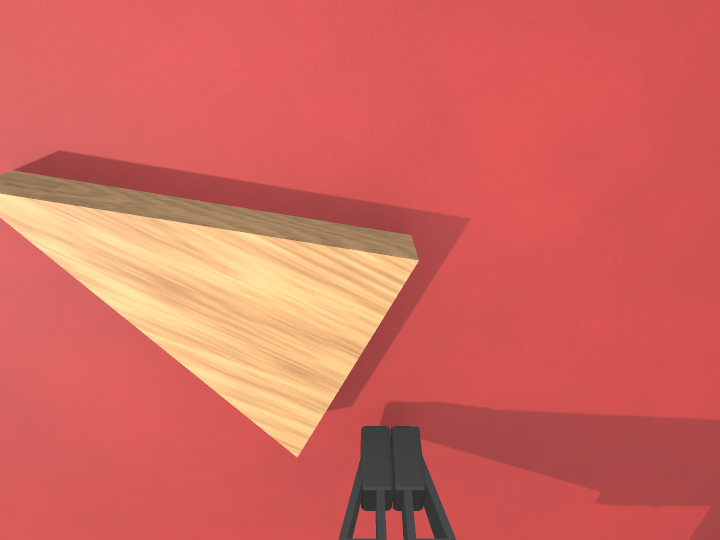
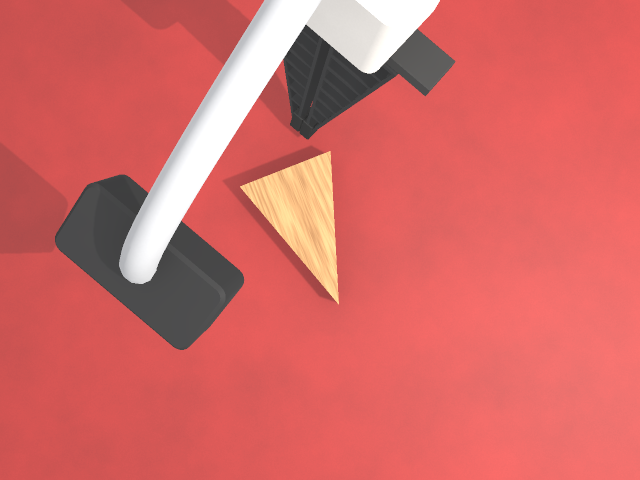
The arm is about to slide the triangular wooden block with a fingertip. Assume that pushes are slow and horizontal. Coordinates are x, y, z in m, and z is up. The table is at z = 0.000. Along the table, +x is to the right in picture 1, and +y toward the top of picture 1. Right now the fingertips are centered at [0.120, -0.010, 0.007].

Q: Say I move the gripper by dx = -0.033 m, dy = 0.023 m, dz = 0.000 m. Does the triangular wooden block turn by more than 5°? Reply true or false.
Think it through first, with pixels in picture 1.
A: The push goes from [389, 437] to [256, 361].
In picture 1, it goes mostly left.
The center of mass is at [242, 296].
The push's line passes below the center of mass.
Pushing left, below the center of mass, turns it clockwise.
Answer: true
